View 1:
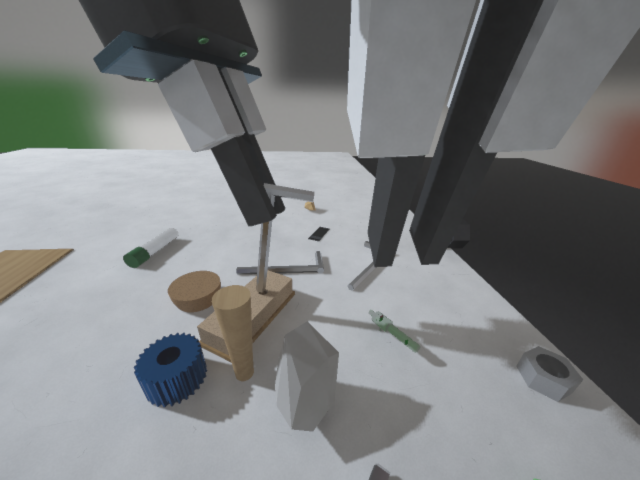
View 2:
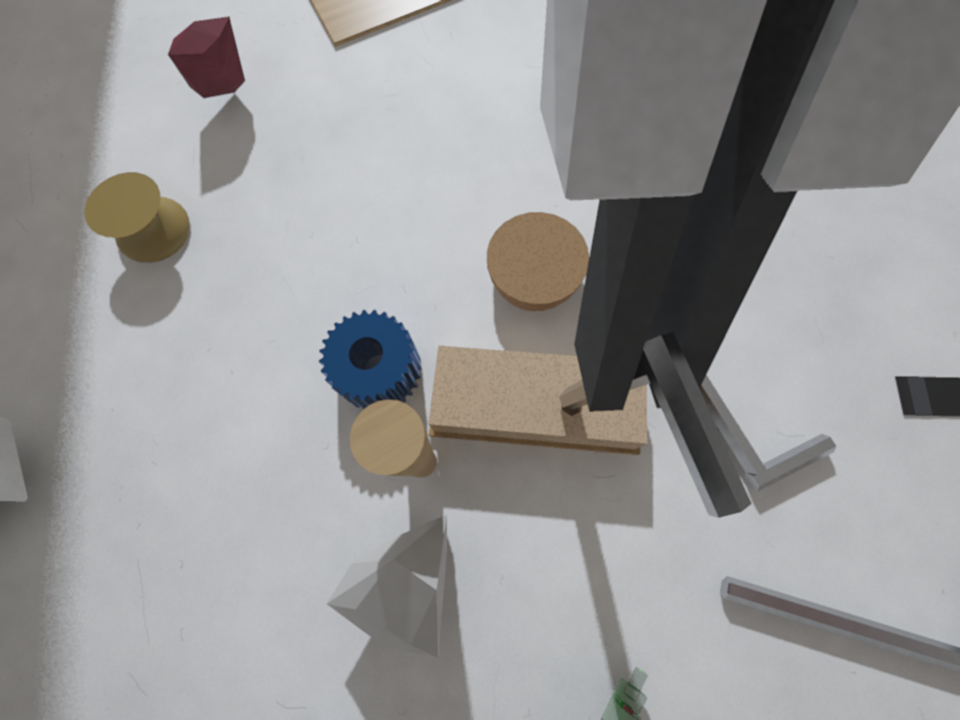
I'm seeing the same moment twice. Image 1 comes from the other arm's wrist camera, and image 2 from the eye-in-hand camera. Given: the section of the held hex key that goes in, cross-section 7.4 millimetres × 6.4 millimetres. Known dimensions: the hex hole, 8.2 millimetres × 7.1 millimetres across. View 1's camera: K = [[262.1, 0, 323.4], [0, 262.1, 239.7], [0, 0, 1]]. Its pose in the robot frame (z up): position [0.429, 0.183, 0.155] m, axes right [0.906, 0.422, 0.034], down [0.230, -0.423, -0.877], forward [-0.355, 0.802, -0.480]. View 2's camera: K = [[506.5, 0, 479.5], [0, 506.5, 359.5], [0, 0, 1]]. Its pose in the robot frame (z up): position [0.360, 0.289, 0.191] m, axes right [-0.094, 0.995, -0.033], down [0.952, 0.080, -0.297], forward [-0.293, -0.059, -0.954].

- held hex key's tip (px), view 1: [260, 290]
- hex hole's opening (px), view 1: [263, 291]
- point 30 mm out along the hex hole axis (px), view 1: [260, 259]
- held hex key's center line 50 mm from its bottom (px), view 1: [265, 233]
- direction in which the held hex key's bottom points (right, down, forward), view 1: [-0.18, 0.87, 0.46]
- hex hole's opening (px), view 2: [571, 404]
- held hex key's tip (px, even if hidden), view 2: [569, 399]
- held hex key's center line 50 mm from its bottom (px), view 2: [611, 380]
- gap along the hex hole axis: 2 mm
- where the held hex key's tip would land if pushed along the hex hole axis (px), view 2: [568, 400]
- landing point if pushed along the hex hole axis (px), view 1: [260, 292]

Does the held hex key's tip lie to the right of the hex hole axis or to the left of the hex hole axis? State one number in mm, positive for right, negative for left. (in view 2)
-1

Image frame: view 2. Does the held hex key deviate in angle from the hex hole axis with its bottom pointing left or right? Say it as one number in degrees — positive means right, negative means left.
-3.7

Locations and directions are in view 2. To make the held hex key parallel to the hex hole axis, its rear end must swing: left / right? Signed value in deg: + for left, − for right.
3.7

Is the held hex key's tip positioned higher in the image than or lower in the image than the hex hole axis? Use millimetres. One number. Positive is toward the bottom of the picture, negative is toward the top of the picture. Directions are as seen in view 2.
-1

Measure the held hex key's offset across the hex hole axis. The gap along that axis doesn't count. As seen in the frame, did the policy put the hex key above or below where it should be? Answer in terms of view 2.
Above

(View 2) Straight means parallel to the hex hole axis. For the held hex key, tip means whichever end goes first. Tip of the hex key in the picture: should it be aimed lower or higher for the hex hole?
lower

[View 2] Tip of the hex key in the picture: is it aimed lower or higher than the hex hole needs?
higher
